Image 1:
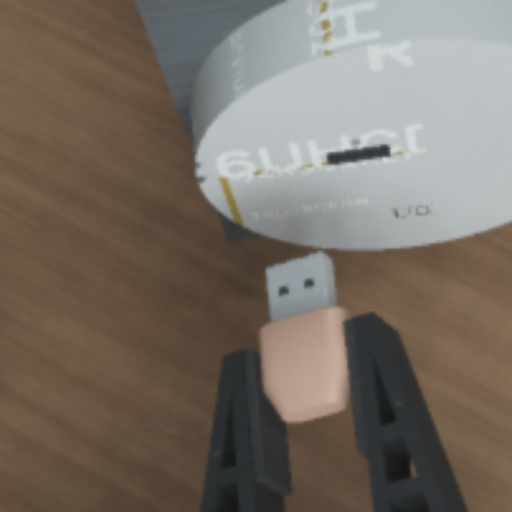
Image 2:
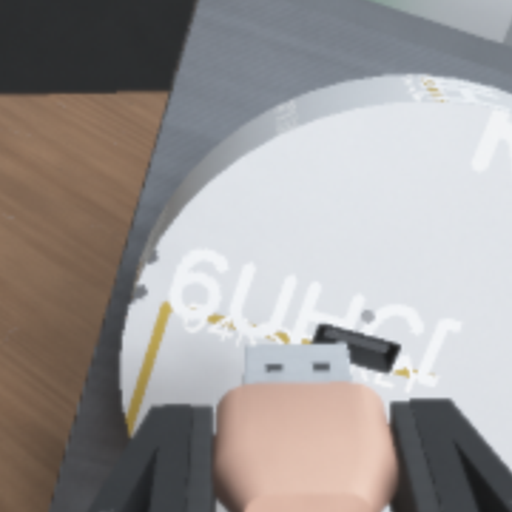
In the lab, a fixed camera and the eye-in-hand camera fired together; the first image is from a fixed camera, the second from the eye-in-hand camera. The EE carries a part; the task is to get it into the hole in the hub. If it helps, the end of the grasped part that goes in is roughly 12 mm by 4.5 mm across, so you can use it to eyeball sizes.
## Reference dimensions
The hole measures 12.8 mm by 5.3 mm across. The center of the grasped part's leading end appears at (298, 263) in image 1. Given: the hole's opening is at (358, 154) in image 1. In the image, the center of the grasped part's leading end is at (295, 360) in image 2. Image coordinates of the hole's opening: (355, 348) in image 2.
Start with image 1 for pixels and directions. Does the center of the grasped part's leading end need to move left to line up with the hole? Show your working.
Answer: Leading end at (298, 263), hole at (358, 154)
Gap along the axis ≈ 26.5 mm
Pushed straight in, it lands at (286, 142)
Its miss has a component of 70.4 px left
Scale that way ≈ 5.05 px/mm
Offset = 70.4 / 5.05 = 13.9 mm
Answer: No

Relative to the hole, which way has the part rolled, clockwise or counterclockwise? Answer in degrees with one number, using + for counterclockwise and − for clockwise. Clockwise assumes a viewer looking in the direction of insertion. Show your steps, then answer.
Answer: Across its leading end, its midline runs from (270, 271) to (327, 255)
Matched to the hole, that would run from (267, 268) to (330, 259)
So it's rolled about 19° counterclockwise
Answer: 19

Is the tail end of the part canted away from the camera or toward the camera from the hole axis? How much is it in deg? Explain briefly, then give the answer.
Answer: If it were straight, the part would be seen about 64° from end-on
It's seen about 65° from end-on
Its tail end leans 65 - 64 = 1° away from the camera, so its leading end points toward the camera
Answer: 1° away

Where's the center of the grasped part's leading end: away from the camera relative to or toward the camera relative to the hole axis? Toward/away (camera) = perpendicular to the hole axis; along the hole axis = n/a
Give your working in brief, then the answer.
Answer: Image 1: leading end at (298, 263), hole at (358, 154)
Image 2: leading end at (295, 360), hole at (355, 348)
Let g be the gap along the axis, d the offset away from image 1's camera, and s the offset to the right in image 1
s ≈ -13.9 mm
In image 1 it looks 19.0 mm out along the axis: 0.87 g + 0.49 d + 0.01 s = 19.0
In image 2 it looks -7.1 mm across the axis (right is positive): -0.56 d + 0.83 s = -7.1
Solving: g = 26.5 mm, d = -7.9 mm
Answer: Toward

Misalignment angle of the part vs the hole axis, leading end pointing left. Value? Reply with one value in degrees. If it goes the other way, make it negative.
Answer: 0
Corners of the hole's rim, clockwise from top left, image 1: (325, 152), (389, 143), (391, 156), (328, 165)
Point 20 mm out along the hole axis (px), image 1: (369, 243)
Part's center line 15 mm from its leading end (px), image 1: (306, 336)
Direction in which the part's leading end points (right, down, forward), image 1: [-0.14, -0.88, 0.45]
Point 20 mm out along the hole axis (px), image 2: (370, 421)
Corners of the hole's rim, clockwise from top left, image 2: (319, 321), (402, 344), (390, 375), (307, 352)
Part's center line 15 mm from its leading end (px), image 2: (301, 430)
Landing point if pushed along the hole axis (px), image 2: (286, 270)
